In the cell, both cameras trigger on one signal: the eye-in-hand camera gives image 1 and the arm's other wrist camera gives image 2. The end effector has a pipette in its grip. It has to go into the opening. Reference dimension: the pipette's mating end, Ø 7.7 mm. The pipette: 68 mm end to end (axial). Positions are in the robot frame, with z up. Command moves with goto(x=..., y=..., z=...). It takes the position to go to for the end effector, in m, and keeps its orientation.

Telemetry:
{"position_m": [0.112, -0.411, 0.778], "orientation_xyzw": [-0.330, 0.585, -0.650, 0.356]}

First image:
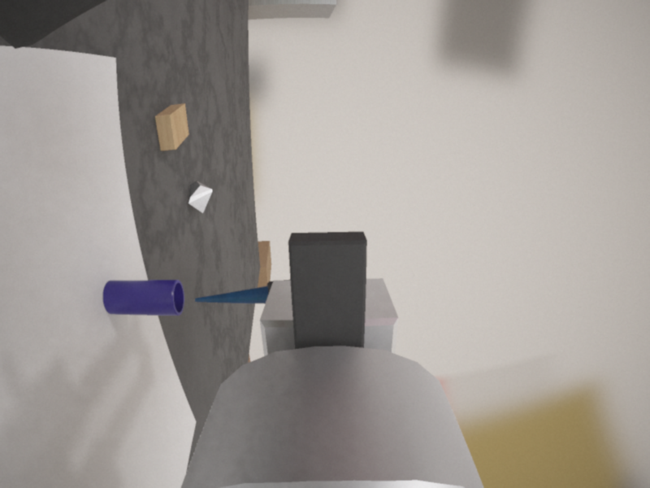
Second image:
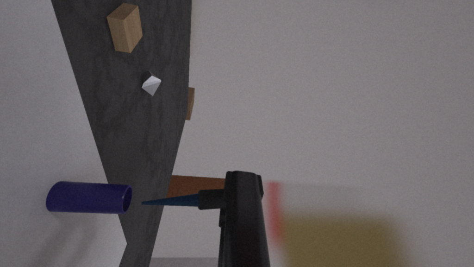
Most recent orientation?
[-0.330, 0.585, -0.650, 0.356]
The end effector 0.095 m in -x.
goto(x=0.017, y=-0.411, z=0.778)
